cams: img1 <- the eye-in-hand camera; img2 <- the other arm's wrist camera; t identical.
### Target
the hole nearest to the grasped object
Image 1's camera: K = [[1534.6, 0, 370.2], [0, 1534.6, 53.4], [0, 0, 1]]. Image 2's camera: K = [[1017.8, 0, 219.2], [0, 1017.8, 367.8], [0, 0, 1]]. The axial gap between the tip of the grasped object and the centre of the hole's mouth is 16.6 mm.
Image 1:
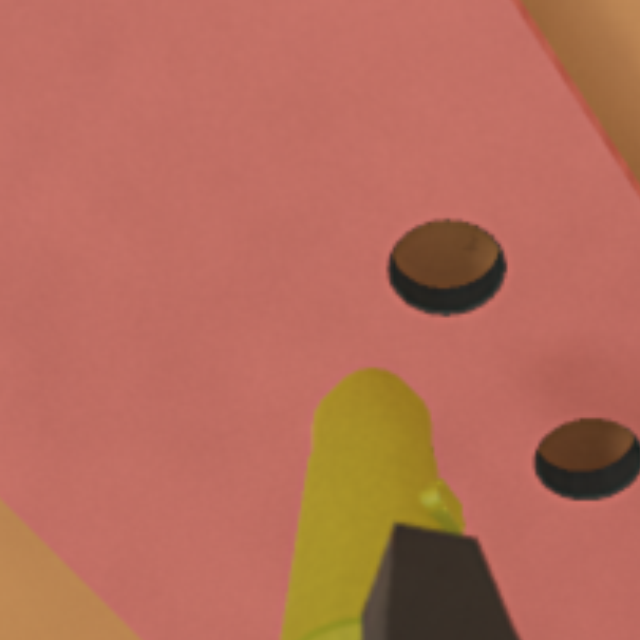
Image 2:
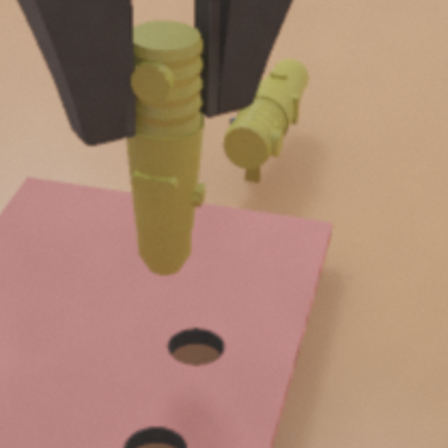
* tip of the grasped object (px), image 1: (372, 397)
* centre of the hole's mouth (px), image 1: (446, 268)
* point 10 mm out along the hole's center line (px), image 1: (451, 335)
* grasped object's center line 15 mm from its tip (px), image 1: (372, 525)
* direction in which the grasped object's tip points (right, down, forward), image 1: [0.00, -0.46, 0.89]
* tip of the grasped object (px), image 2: (164, 265)
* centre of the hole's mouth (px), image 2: (196, 346)
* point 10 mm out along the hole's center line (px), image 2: (196, 306)
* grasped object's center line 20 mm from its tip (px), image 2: (164, 172)
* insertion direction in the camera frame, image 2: [-0.02, 0.74, 0.67]
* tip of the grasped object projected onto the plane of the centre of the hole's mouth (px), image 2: (165, 332)
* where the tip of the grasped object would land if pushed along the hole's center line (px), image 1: (372, 281)
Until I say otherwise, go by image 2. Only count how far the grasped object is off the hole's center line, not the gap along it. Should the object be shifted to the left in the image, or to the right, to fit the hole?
It should be shifted to the right.
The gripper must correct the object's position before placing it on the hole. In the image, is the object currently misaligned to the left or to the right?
To the left
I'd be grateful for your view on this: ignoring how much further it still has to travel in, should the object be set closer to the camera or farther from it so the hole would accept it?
closer
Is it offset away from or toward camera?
Away
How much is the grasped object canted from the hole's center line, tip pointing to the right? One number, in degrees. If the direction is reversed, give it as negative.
-1
